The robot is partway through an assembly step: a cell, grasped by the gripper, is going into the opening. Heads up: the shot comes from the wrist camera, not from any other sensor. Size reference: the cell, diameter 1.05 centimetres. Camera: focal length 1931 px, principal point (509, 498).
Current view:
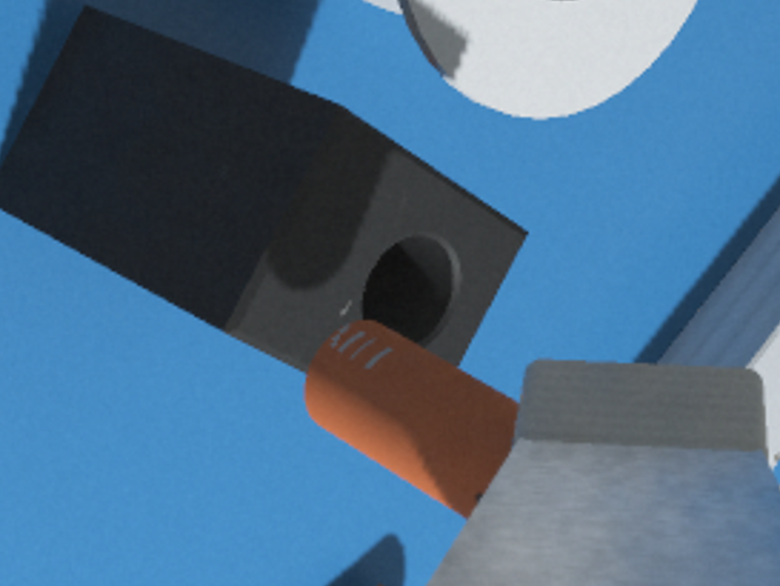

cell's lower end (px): (348, 373)
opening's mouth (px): (411, 294)
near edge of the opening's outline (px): (373, 274)
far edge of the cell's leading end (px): (383, 389)
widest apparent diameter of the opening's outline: 119 px
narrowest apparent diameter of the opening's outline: 84 px
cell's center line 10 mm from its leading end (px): (422, 418)
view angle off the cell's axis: 47°
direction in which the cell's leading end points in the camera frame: [-0.68, -0.42, 0.60]
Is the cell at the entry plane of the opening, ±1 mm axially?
no
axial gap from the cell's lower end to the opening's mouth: 10.8 mm
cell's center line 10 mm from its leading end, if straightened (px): (420, 412)
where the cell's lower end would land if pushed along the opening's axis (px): (276, 335)
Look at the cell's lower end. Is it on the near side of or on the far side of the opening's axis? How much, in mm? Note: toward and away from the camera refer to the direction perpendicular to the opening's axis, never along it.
near side, 13.4 mm
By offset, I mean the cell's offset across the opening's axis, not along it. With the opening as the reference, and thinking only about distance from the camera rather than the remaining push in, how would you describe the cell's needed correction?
Further from the camera
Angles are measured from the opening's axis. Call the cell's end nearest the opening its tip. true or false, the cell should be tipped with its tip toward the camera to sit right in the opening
false
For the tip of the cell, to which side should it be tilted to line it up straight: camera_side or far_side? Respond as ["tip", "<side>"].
["tip", "far_side"]
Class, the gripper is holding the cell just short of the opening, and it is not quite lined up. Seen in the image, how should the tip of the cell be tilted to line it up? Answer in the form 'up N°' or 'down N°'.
down 2°
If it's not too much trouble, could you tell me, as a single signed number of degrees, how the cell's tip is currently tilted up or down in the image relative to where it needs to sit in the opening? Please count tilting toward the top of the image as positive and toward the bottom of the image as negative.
+2°
